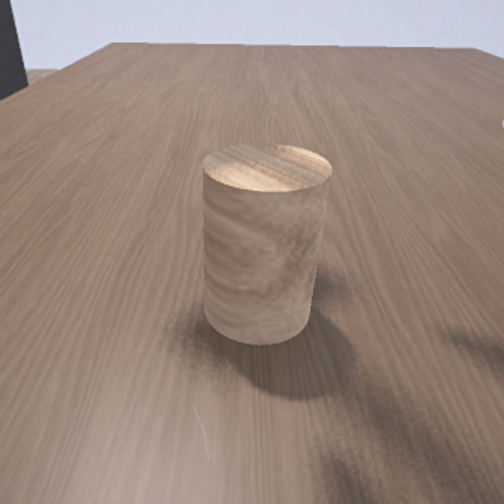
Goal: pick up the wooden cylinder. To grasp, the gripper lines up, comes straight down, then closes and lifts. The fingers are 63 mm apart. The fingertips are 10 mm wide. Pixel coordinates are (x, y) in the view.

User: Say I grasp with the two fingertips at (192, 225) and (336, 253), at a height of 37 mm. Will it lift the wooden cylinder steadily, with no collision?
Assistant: Yes.
